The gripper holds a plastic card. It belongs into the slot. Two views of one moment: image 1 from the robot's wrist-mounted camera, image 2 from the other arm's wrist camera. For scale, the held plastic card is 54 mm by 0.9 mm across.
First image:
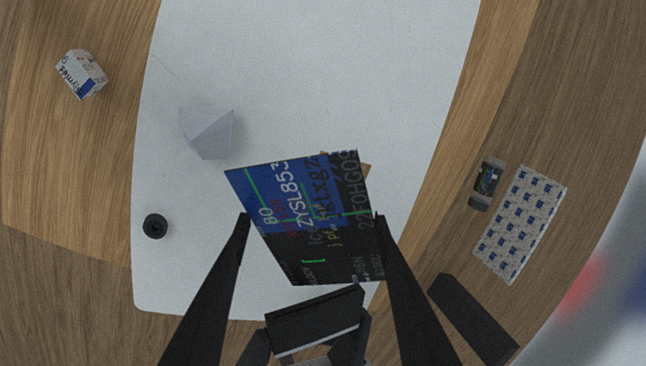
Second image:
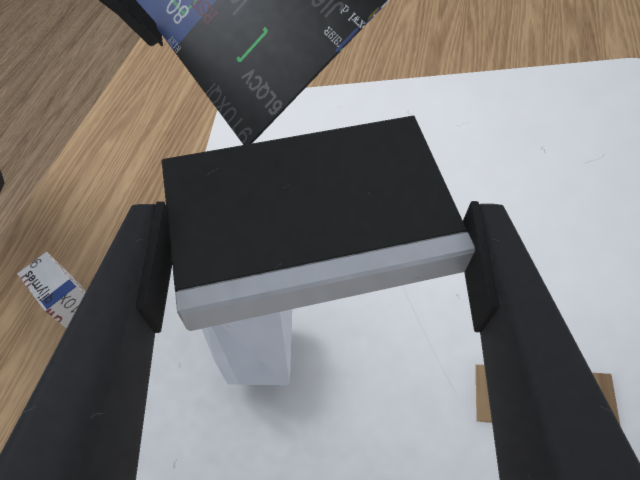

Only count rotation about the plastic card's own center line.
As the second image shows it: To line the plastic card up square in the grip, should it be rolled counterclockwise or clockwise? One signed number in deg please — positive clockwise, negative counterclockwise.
+7
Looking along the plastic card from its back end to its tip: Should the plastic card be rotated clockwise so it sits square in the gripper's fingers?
no
